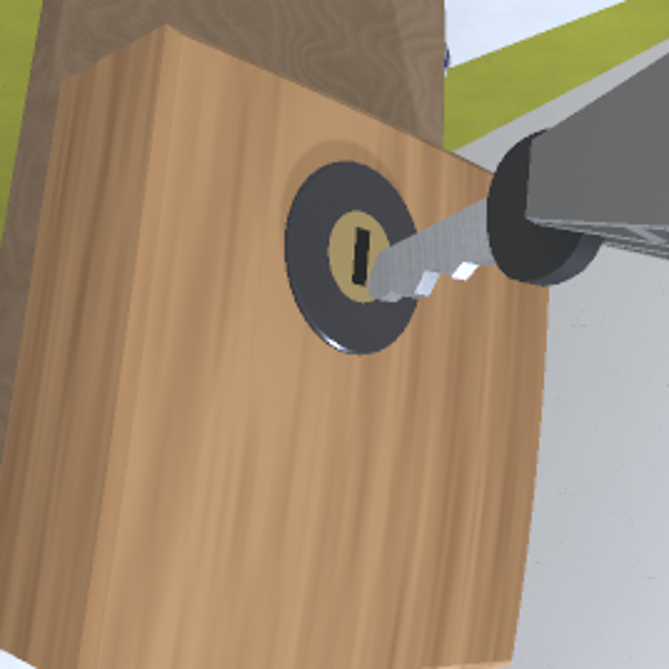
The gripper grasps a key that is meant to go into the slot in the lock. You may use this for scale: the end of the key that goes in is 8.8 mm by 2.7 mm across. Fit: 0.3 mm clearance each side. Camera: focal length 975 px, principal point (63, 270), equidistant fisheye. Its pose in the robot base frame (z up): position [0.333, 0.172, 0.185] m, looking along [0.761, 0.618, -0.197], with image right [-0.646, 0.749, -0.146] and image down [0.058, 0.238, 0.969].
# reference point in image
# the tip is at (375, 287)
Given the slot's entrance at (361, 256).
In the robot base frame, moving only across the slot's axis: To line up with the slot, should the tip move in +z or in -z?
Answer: -z
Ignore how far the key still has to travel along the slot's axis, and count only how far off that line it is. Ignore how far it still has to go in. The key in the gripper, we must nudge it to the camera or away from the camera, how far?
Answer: Away from the camera, 6.8 mm.
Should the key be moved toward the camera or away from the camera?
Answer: away from the camera
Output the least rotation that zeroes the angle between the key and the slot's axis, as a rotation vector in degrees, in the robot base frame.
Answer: [-2, 7, -12]
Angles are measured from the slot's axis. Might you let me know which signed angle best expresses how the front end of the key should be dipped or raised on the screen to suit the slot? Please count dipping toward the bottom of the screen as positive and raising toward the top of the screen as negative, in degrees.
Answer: -10.9°
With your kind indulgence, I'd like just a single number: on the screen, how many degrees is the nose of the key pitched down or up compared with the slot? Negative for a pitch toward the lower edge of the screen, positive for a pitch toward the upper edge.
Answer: -10.9°
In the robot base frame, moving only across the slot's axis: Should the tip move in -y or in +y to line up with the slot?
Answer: +y
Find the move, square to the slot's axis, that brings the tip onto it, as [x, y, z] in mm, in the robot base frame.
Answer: [-1.0, 4.7, -7.0]
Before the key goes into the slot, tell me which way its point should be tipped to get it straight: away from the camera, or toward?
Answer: Toward
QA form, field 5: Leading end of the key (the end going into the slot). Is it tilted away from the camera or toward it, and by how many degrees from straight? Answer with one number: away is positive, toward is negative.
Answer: 9.3°
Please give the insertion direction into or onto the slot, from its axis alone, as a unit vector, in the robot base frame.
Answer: [0.98, 0.20, 0.00]
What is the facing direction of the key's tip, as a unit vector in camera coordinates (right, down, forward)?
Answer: [-0.30, 0.27, 0.91]
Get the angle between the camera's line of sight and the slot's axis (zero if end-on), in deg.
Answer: 46.8°
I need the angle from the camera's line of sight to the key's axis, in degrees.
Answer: 39.2°
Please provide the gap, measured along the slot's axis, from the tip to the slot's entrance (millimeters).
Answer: 8.5 mm
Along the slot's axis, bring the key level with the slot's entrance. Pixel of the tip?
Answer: (336, 292)
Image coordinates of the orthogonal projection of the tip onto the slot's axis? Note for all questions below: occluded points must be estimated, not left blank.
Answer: (400, 250)
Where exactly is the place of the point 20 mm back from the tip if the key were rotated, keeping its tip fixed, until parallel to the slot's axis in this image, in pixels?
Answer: (481, 274)
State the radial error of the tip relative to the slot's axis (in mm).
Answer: 8.5 mm
